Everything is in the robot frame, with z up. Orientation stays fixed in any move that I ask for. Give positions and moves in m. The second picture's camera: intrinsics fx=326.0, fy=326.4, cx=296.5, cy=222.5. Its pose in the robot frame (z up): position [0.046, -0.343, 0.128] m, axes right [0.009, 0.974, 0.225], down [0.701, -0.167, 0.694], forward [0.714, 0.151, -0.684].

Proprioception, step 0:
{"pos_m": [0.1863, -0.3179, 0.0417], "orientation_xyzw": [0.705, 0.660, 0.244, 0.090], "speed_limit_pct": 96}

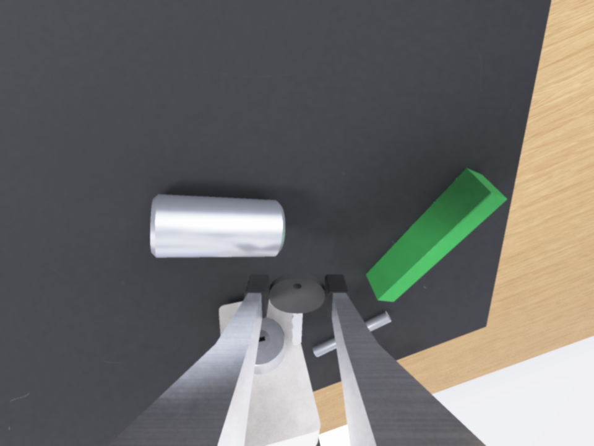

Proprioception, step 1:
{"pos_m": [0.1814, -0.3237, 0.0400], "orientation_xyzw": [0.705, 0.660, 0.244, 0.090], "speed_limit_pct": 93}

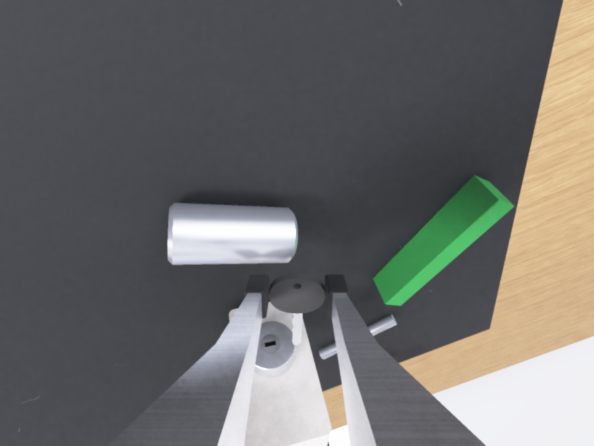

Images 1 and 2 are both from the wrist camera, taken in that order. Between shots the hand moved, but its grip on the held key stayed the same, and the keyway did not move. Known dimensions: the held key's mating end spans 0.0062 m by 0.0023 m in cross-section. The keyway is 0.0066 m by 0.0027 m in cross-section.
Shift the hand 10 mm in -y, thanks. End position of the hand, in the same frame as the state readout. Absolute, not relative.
[0.1814, -0.3337, 0.0400]
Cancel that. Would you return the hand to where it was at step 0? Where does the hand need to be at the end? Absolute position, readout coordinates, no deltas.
[0.1863, -0.3179, 0.0417]
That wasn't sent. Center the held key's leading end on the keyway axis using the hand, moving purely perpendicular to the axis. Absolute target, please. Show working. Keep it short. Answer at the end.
Now at [0.1814, -0.3237, 0.0400]
Move by [0.0000, -0.0142, -0.0057]
x: 0.1814 + 0.0000 = 0.1814
y: -0.3237 - 0.0142 = -0.3379
z: 0.0400 - 0.0057 = 0.0343
Final answer: [0.1814, -0.3379, 0.0343]
